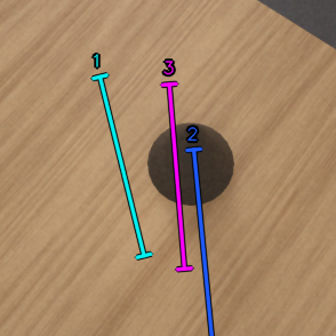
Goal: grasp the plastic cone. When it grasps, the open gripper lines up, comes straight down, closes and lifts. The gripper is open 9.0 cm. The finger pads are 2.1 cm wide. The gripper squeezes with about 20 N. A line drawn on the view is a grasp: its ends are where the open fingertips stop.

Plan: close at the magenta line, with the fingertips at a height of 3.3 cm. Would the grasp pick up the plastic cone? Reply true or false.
true
